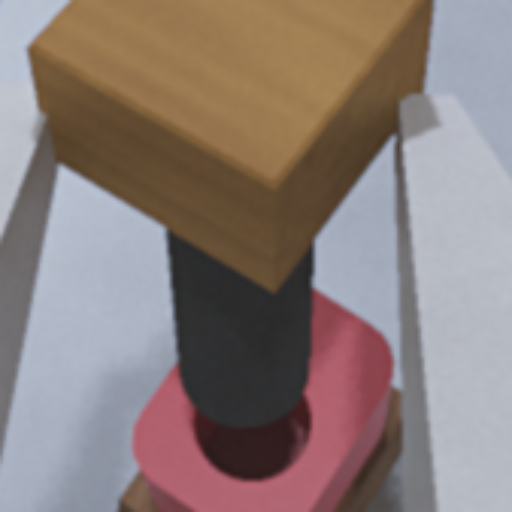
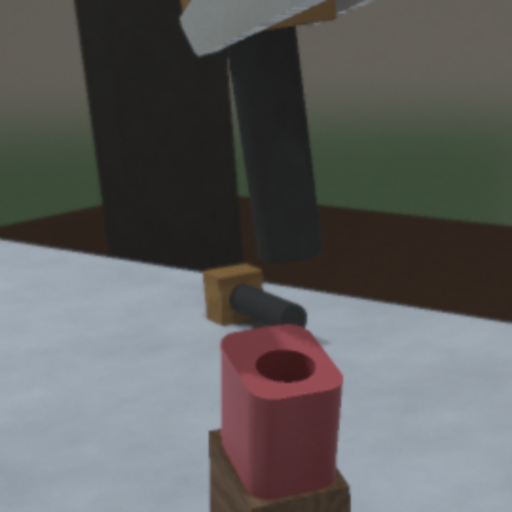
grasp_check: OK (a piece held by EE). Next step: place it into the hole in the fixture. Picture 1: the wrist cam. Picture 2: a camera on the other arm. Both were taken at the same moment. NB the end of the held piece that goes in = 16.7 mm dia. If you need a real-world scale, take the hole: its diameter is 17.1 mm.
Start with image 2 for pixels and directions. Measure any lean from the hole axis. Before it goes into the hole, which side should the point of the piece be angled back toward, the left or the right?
It should be angled back toward the left.
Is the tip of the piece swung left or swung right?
It's swung right.
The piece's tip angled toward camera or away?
toward
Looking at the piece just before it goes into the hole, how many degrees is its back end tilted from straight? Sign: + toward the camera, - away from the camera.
-8°
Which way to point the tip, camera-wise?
Away from the camera.
